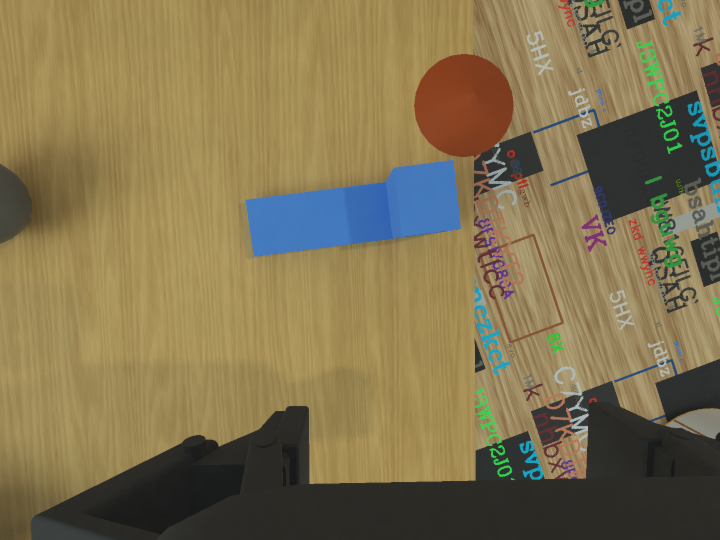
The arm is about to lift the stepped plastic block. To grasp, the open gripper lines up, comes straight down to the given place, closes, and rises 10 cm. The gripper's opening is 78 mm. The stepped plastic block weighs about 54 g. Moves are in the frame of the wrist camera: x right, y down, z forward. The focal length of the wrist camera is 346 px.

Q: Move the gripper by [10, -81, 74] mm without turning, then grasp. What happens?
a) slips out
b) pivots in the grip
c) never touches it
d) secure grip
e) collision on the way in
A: d

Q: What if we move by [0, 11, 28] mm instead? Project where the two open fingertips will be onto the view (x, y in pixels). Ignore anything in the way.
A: [320, 436] and [536, 433]

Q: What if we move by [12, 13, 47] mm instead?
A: [355, 420] and [541, 418]

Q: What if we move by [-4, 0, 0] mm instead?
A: [294, 446] and [571, 442]

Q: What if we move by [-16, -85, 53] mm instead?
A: [289, 185] and [469, 186]
